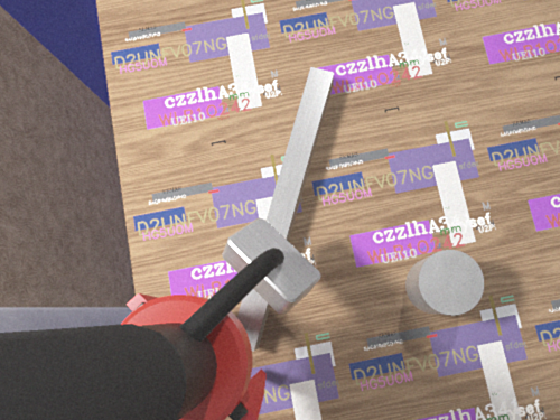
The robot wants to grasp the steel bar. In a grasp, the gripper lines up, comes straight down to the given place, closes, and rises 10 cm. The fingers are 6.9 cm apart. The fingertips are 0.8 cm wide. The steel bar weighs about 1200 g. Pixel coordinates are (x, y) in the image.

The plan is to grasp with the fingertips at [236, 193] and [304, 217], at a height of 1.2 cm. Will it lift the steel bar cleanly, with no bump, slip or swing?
Yes.
